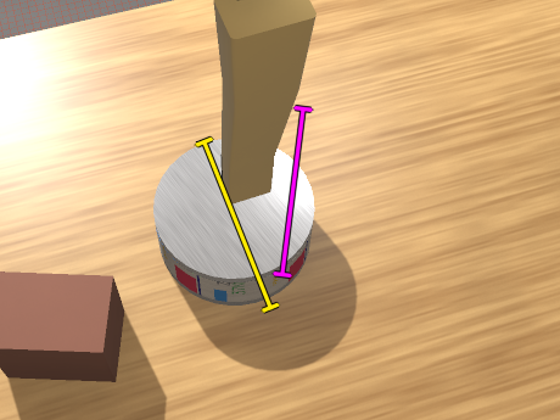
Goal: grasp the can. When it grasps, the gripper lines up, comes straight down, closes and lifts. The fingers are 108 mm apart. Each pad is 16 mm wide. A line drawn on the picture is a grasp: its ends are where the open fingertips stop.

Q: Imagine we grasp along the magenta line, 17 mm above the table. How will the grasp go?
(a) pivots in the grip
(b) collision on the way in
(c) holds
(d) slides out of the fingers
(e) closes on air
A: b
